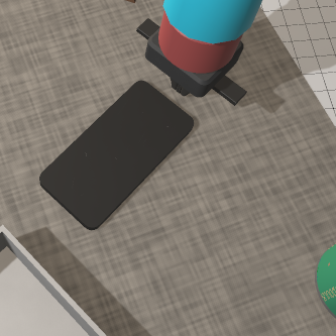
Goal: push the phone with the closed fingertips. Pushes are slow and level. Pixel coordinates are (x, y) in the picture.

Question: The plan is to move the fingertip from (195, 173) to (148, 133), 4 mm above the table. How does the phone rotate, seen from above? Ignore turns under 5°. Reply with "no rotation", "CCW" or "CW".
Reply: CCW
